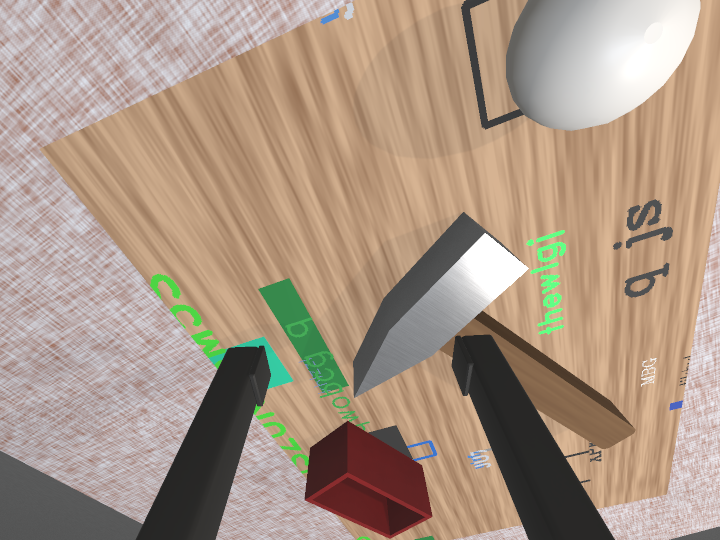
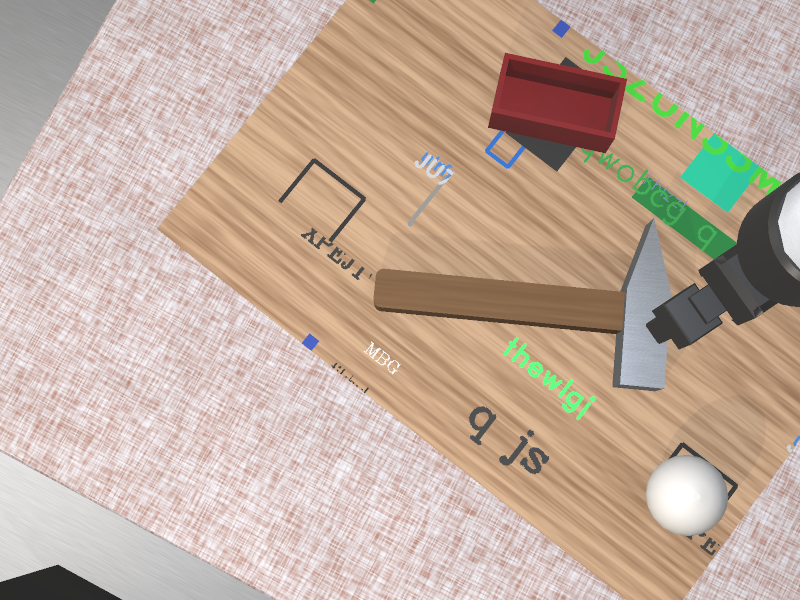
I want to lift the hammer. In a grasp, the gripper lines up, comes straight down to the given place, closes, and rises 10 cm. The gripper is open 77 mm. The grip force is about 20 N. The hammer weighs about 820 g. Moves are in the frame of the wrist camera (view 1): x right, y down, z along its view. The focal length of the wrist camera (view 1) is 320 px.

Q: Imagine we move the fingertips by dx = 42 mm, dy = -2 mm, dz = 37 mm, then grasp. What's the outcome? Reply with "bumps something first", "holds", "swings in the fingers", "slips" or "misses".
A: misses
